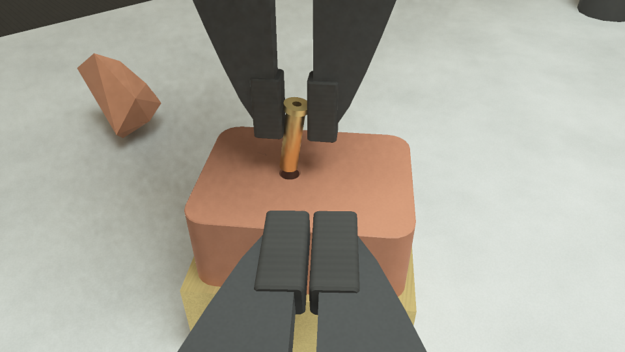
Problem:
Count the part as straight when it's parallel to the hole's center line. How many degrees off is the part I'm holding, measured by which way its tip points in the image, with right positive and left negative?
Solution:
-7.9°

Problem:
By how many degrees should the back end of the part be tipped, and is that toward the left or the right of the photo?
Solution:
7.9°, toward the left.

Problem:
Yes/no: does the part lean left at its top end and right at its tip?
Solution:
no

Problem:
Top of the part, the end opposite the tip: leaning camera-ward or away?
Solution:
Camera-ward
